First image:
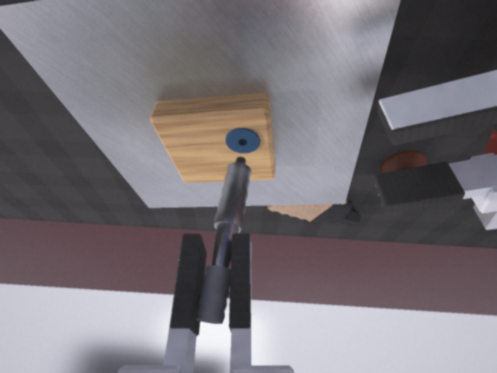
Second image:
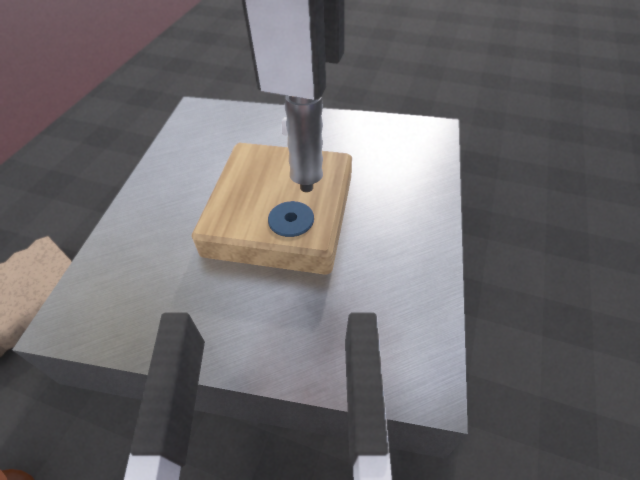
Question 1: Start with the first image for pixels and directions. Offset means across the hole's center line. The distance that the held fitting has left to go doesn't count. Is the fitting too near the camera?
Yes
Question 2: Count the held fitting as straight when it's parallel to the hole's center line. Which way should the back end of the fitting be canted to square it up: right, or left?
It should be canted right.
